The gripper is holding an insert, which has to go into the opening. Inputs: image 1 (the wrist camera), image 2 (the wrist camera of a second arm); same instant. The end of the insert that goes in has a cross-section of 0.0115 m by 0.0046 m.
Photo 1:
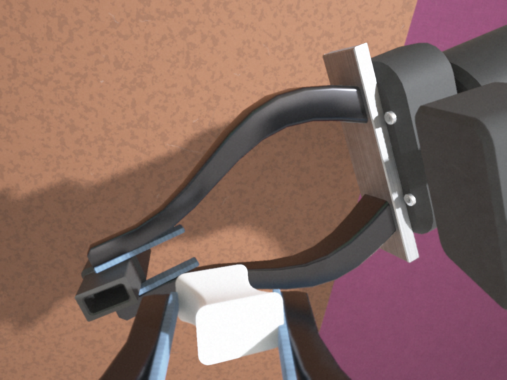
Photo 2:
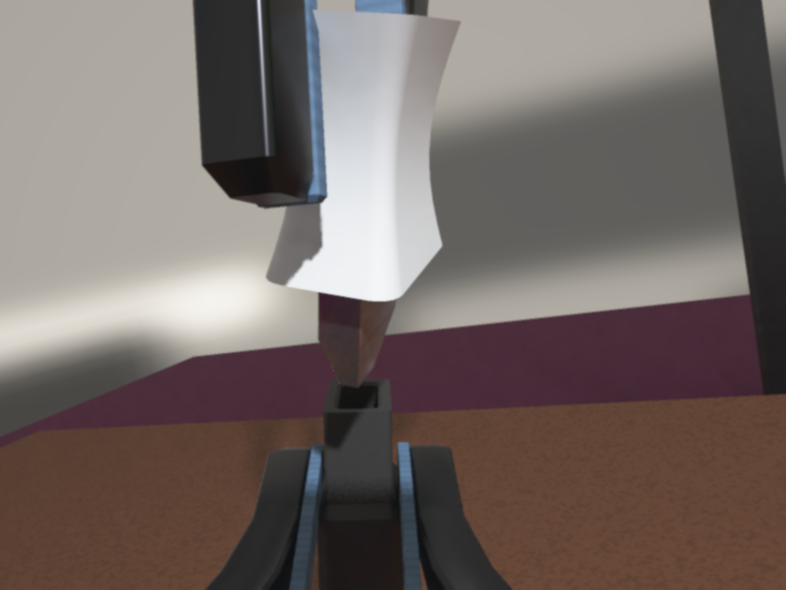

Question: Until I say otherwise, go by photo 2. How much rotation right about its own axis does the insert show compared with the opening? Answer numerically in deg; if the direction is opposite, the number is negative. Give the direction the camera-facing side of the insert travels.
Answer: -19

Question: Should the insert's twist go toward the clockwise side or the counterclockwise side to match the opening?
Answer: counterclockwise

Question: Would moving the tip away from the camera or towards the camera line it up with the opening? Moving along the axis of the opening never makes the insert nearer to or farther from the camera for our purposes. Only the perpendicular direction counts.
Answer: away

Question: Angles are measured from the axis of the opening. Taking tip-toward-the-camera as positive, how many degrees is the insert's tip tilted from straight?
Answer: -14 degrees

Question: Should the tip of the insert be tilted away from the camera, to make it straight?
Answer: No

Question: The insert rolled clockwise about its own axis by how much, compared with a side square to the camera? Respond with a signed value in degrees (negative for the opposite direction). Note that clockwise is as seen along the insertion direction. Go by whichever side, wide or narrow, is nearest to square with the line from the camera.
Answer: 19

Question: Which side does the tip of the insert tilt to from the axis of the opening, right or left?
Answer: left

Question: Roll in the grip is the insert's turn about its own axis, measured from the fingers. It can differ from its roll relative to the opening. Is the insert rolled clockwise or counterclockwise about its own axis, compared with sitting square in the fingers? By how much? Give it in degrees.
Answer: counterclockwise, 2 degrees
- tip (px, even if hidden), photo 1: [200, 277]
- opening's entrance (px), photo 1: [106, 299]
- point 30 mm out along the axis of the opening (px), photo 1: [86, 361]
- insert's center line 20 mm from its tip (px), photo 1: [220, 302]
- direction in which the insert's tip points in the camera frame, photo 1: [-0.36, -0.11, 0.93]
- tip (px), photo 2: [357, 374]
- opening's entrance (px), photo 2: [358, 394]
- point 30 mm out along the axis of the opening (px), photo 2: [354, 202]
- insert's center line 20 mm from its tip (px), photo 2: [364, 190]
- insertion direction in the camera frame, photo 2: [0.02, 0.99, 0.15]
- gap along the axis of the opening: 12.0 mm
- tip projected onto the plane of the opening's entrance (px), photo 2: [359, 481]
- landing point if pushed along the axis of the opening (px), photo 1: [199, 260]
